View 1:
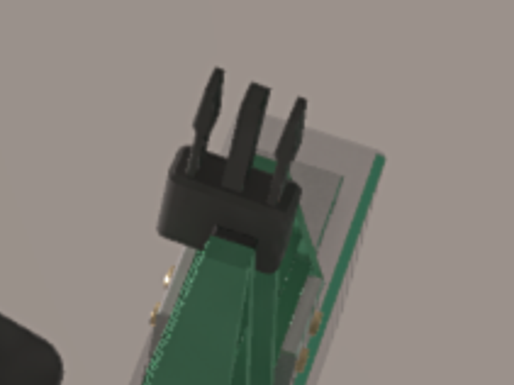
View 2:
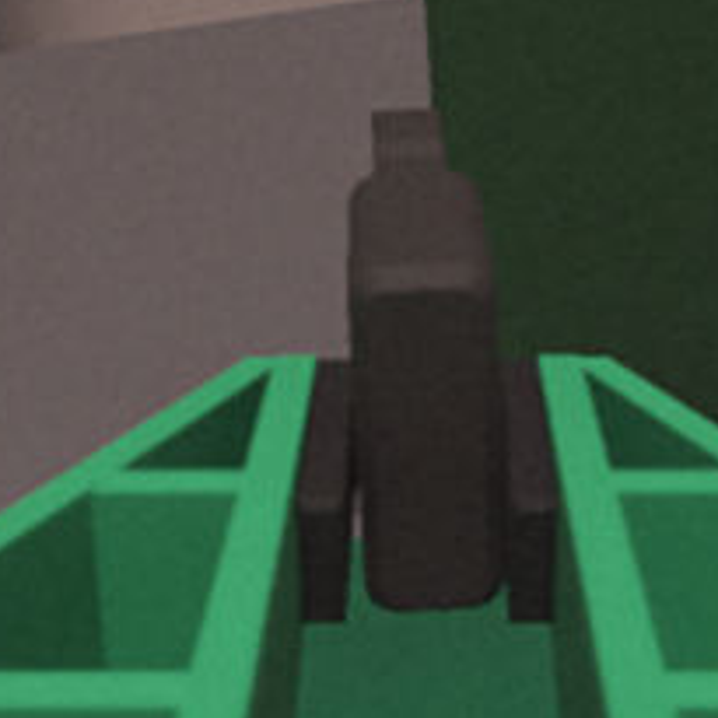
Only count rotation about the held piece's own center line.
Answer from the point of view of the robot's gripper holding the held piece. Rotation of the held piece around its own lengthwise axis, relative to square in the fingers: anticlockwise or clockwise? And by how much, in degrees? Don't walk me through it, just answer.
2° anticlockwise
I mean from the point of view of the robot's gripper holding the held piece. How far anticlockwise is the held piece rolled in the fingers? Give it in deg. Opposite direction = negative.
2
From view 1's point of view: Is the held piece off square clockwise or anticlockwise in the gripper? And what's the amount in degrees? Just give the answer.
2° clockwise
